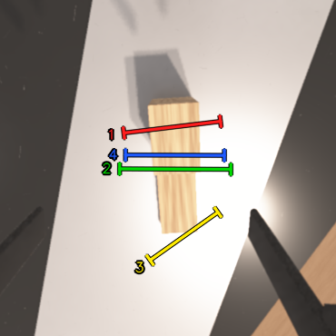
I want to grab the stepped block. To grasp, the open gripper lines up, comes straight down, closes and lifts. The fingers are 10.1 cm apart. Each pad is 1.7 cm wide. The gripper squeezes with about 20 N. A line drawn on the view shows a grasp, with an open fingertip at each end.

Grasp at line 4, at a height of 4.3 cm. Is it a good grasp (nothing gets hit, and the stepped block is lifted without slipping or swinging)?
Yes
